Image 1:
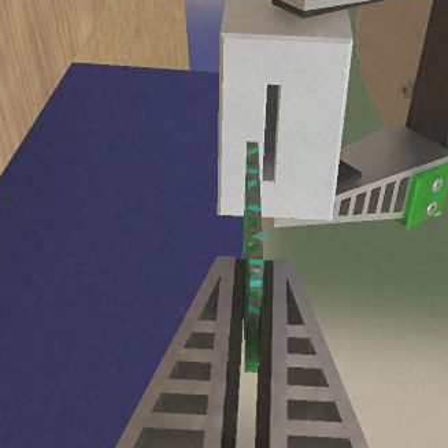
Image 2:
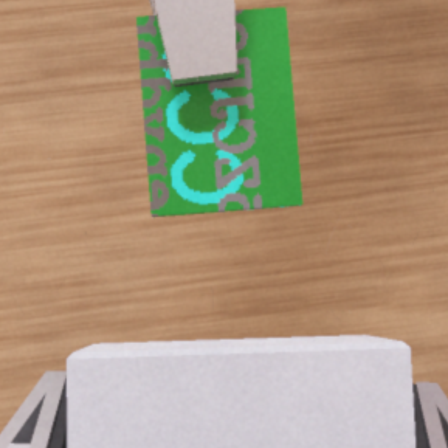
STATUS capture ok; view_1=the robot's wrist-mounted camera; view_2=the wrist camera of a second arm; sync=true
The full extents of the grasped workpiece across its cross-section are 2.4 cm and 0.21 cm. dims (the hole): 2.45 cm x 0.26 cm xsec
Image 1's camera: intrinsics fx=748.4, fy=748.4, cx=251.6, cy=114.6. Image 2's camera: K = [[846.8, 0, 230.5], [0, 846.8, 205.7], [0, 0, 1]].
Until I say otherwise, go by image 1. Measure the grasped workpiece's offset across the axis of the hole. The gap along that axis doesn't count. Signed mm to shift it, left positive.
-3.5 mm
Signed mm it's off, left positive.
3.5 mm
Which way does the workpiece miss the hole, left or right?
left
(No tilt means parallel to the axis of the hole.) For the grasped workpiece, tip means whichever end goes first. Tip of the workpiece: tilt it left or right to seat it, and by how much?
Right by 3°
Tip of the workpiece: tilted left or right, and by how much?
Left by 3°
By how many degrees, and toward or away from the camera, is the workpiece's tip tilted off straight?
3 degrees, toward the camera.
